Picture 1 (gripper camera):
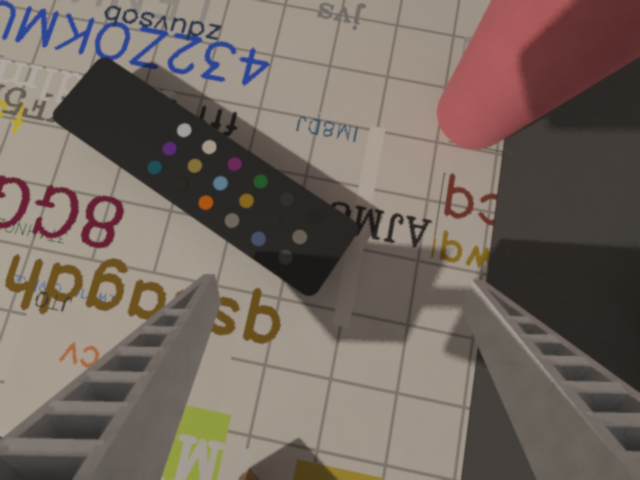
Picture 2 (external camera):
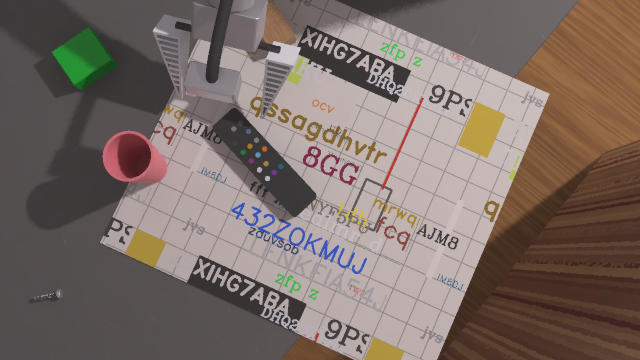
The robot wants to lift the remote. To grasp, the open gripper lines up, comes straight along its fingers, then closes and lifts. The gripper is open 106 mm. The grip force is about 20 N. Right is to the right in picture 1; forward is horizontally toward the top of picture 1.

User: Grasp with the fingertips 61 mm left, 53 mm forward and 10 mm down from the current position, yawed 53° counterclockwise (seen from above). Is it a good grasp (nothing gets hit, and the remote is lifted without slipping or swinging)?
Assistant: No.
